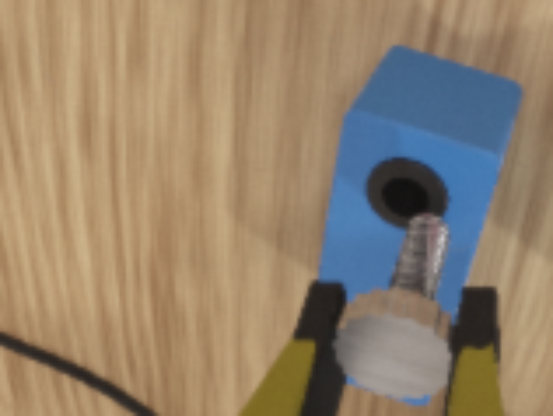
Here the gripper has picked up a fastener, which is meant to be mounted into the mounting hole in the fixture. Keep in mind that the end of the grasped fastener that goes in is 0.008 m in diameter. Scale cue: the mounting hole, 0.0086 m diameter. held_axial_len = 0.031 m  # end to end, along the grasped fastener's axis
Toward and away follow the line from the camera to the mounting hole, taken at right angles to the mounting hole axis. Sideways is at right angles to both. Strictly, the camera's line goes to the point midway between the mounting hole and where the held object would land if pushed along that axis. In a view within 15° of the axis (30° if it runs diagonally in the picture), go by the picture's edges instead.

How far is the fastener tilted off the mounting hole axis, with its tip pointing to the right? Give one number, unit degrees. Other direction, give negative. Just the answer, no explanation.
-3.8
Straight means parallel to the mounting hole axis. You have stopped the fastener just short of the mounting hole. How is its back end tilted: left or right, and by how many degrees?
Right, 3.8°
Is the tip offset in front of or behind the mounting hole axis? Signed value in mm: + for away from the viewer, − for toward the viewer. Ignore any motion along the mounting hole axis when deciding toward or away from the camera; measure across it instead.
4
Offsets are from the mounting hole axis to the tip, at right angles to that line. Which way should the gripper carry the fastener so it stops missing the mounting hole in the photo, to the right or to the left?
It should carry it to the left.
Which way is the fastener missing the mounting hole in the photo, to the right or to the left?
It's missing it to the right.
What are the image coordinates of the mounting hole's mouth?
(405, 197)
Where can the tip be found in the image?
(429, 231)
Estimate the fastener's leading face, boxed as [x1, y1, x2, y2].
[408, 214, 450, 247]
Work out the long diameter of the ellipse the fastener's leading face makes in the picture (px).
43 px
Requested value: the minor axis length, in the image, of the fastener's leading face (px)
33 px
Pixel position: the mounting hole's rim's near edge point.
(412, 179)
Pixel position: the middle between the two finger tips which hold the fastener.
(406, 315)
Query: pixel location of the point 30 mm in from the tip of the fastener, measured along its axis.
(395, 352)
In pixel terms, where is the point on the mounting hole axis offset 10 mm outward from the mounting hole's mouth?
(389, 232)
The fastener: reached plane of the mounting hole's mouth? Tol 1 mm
yes
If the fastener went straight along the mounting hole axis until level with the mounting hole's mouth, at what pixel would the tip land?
(430, 229)
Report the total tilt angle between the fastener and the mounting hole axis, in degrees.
3.8°
